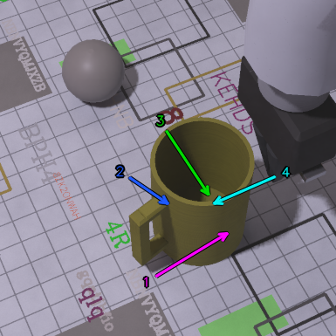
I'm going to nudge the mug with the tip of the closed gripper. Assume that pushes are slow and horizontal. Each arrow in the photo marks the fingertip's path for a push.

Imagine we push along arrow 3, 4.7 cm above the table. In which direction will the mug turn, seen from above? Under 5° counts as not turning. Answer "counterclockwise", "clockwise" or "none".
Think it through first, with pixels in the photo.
The push goes from (166, 131) to (208, 194).
In the photo, it goes mostly down.
The center of mass is at (194, 203).
The push's line passes right of the center of mass.
Pushing down, right of the center of mass, turns it clockwise.
Answer: clockwise
